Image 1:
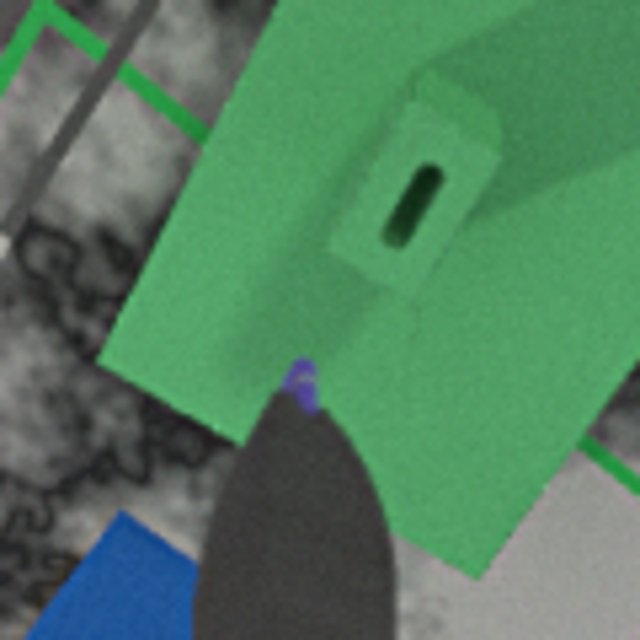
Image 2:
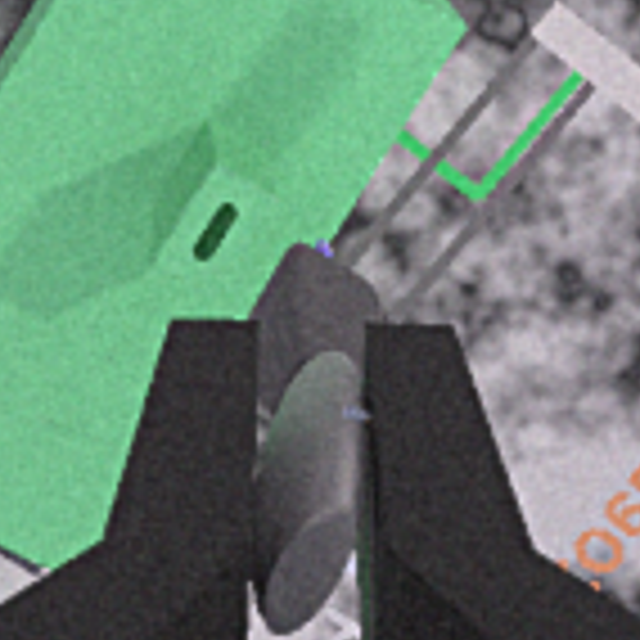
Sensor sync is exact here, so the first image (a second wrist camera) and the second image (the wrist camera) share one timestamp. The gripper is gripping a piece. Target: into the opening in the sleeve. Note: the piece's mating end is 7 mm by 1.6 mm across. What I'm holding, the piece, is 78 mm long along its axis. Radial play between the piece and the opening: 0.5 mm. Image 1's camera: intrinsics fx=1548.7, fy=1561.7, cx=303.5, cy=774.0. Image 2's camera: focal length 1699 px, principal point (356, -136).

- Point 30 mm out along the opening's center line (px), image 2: (230, 344)
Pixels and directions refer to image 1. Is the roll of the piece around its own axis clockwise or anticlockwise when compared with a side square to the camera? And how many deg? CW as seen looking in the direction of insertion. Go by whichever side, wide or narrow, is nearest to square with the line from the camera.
Clockwise, 29°
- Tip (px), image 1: (288, 389)
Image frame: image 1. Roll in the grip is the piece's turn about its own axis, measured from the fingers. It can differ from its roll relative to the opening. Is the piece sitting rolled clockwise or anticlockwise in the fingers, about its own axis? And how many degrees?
Clockwise, 28°
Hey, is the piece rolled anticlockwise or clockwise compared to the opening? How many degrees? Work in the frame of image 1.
Anticlockwise, 1°
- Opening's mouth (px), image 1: (412, 207)
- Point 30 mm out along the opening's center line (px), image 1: (397, 321)
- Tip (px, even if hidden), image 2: (308, 267)
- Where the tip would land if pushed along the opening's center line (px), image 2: (285, 179)
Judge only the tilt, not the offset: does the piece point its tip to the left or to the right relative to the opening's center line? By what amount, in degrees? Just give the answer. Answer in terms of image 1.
Left, 8°
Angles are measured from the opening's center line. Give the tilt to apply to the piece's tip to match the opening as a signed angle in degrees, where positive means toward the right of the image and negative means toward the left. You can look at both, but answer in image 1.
+8°
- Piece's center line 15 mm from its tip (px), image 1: (290, 505)
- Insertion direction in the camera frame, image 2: [-0.13, -0.17, 0.98]
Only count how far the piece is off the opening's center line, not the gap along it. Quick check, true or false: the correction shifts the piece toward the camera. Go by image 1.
True
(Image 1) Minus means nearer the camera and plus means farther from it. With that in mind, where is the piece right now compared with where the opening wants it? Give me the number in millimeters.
+8 mm
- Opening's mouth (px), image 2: (215, 232)
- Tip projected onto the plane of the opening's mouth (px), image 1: (318, 282)
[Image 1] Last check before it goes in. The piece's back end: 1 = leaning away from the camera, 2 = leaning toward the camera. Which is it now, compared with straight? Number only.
1
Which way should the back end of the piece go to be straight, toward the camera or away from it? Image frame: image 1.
Toward the camera, by 9°.
